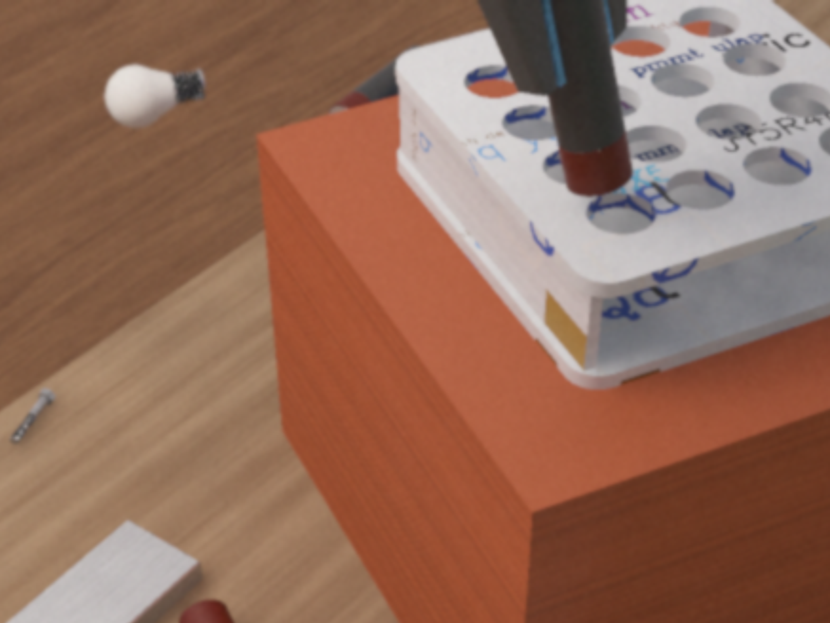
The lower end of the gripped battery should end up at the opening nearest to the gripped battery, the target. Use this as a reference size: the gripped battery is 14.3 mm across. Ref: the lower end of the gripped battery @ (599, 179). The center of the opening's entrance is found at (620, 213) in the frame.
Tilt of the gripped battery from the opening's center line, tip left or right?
Right
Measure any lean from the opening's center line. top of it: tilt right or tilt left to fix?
right
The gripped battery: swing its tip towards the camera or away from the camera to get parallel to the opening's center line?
Away
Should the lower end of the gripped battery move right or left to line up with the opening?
Right
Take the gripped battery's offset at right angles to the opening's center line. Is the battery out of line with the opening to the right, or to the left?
left
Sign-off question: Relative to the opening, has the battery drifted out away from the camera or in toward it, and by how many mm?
Out away from the camera, 1.6 mm
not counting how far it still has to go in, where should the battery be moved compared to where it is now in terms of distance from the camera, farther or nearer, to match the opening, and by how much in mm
nearer, 1.6 mm
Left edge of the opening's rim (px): (585, 211)
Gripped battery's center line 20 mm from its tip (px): (583, 94)
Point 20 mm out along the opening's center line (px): (629, 132)
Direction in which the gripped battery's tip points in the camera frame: [0.28, 0.71, 0.64]
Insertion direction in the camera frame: [0.05, 0.68, 0.73]
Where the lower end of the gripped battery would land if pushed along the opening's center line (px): (597, 207)
